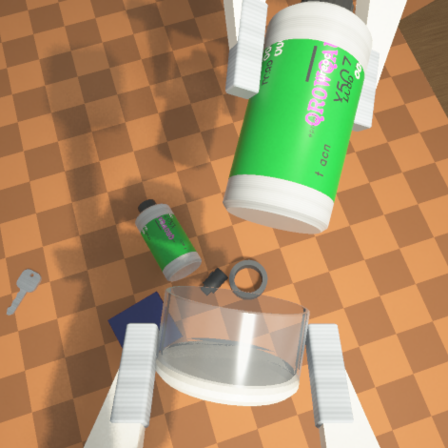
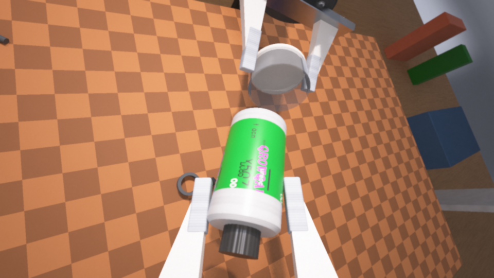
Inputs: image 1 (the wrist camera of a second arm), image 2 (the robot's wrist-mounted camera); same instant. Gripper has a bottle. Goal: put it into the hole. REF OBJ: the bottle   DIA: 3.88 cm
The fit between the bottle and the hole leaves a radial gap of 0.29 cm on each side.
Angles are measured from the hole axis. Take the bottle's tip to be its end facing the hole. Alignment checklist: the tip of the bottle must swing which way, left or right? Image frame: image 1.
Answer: right

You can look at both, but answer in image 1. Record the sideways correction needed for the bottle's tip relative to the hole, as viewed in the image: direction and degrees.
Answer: Right, 6°

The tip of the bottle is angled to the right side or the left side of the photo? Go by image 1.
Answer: It is angled to the left side.

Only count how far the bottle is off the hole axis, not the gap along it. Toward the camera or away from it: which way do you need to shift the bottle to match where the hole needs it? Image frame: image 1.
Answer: Toward

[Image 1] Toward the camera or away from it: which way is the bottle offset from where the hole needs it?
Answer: Away

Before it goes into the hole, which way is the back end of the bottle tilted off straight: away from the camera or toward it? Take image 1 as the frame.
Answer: The back end is tilted 3° away from the camera.

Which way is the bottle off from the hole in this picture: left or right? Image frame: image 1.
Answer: right

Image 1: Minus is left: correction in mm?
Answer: -8 mm
